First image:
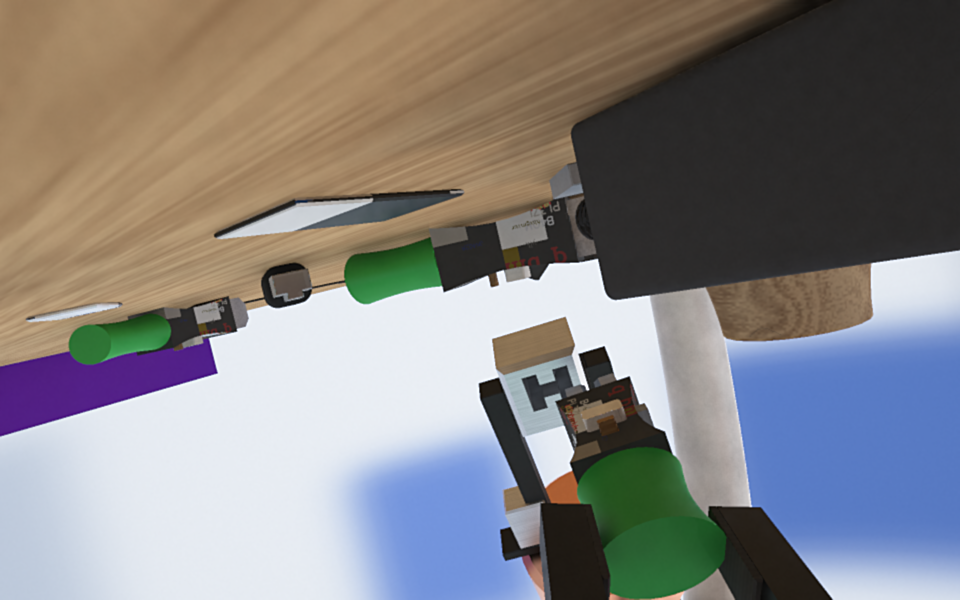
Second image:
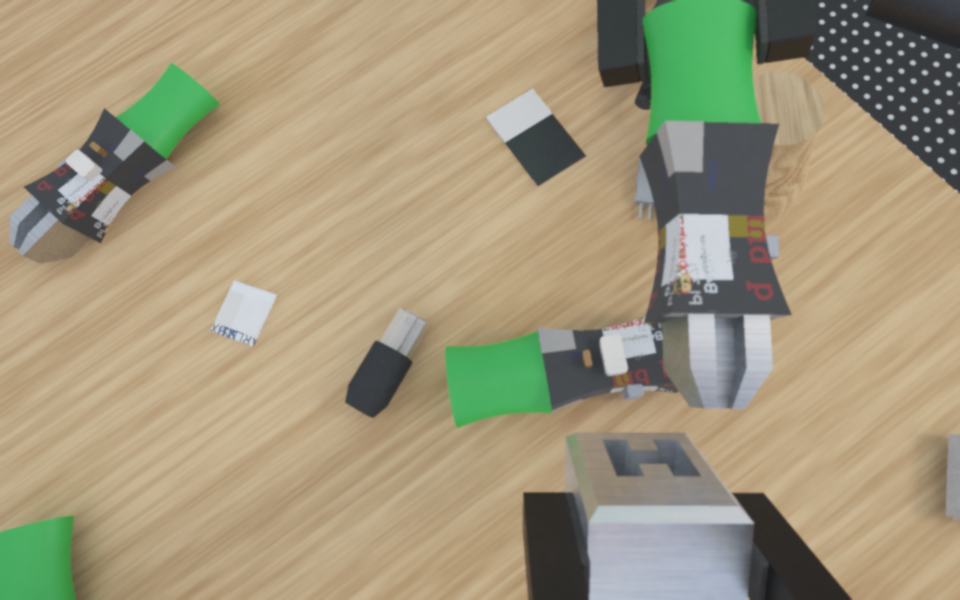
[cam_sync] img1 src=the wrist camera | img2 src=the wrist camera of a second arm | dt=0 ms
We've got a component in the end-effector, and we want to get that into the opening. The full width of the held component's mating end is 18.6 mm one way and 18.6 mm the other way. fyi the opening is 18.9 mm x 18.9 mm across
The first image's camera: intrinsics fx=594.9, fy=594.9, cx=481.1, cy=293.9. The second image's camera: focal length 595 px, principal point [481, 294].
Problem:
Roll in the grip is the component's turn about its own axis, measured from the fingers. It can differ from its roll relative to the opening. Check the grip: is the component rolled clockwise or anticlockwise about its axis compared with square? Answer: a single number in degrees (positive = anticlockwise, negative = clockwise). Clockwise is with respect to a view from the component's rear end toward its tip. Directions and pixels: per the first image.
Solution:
+20.7
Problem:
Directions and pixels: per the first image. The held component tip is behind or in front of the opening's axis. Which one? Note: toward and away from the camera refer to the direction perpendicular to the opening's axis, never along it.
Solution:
In front
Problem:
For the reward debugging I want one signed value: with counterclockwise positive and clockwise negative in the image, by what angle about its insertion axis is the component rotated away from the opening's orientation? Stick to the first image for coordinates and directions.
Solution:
2.4°
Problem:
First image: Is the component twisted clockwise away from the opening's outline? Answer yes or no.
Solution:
No
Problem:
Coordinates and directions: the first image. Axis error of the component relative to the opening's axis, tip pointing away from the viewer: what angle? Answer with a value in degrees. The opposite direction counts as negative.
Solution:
+20.4
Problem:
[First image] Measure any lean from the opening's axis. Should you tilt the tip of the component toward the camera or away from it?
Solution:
toward
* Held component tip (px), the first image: [593, 394]
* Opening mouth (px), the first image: [549, 389]
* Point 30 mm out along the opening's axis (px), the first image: [563, 442]
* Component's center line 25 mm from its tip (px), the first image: [604, 420]
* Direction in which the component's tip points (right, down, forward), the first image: [0.04, -0.19, 0.98]
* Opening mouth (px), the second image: [648, 456]
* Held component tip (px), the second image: [716, 408]
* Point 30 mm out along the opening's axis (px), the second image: [654, 335]
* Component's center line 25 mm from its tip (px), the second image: [711, 303]
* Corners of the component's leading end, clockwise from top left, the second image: [689, 407], [727, 407], [744, 409], [704, 408]
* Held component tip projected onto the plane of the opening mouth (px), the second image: [713, 453]
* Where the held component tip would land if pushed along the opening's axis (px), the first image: [586, 375]
